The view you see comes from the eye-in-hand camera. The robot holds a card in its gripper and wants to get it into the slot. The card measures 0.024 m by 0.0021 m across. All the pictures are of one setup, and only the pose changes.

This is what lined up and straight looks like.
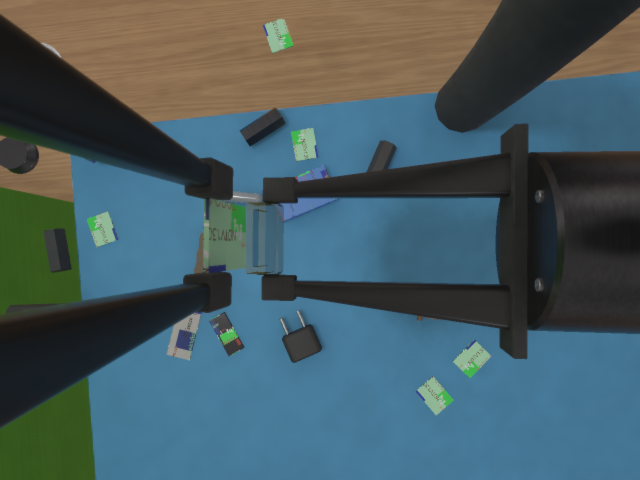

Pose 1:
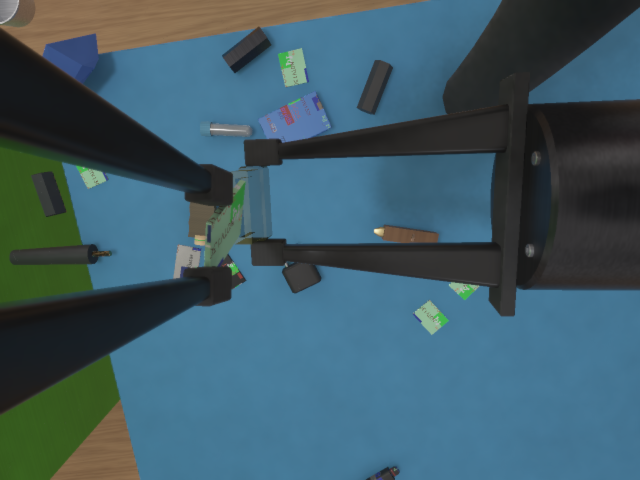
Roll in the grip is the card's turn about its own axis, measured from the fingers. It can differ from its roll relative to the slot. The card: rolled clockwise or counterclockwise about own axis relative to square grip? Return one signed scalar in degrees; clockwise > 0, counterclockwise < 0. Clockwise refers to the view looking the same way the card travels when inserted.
+17
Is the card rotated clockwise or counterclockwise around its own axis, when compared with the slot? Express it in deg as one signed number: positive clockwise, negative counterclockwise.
+17
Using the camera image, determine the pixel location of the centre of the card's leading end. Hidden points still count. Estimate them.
(240, 207)
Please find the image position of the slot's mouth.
(240, 208)

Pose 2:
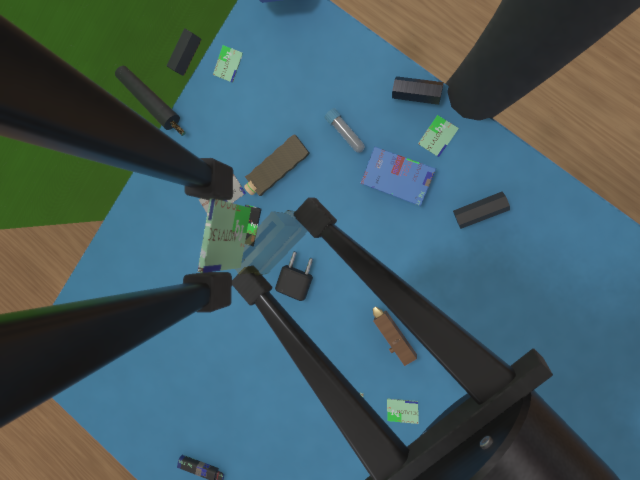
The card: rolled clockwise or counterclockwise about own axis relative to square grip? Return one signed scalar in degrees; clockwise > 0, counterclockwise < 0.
+10
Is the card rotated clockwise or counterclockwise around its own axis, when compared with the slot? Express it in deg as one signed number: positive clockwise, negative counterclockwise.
-36
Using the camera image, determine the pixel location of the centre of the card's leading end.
(243, 237)
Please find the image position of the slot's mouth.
(255, 243)

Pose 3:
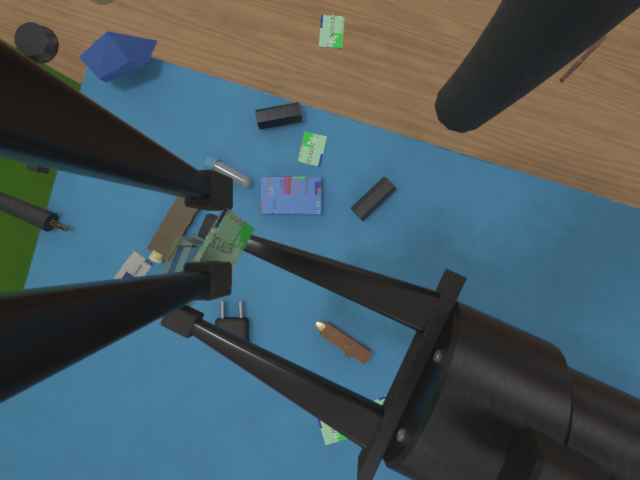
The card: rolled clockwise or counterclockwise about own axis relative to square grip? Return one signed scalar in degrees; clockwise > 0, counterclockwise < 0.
+27
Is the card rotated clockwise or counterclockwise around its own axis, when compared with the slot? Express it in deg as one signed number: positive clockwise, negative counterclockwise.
+3
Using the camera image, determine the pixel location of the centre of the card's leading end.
(238, 254)
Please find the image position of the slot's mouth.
(170, 272)

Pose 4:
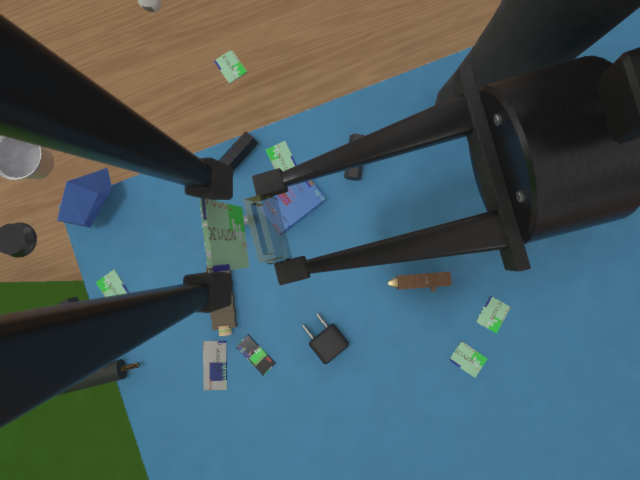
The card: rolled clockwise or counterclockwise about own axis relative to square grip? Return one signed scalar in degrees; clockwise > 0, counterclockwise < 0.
-8
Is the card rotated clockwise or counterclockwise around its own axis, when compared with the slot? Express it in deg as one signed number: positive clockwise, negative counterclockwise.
+8
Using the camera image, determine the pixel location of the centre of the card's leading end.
(243, 237)
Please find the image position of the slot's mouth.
(259, 228)

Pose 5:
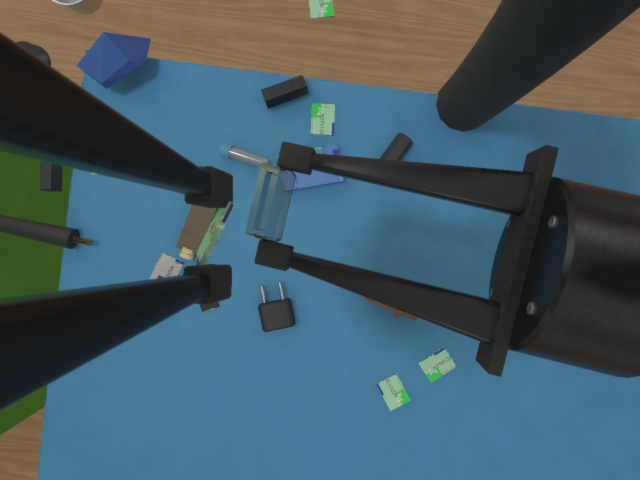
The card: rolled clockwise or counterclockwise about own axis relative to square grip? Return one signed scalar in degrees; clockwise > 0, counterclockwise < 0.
+25
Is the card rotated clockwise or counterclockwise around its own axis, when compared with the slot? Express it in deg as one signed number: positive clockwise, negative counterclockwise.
+14
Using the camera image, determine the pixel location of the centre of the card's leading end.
(213, 224)
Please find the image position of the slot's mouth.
(262, 200)

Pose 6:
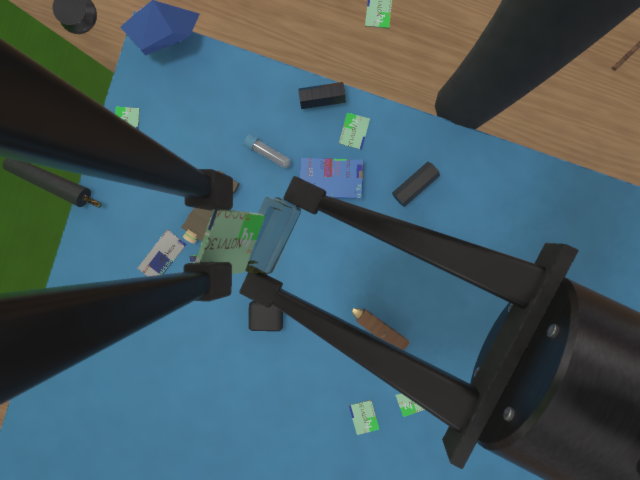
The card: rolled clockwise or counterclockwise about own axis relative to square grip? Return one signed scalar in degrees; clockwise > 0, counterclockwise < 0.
+22
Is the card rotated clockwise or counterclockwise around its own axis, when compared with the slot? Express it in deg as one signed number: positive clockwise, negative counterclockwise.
-3
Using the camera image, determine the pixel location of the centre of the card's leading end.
(252, 243)
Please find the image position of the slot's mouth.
(258, 235)
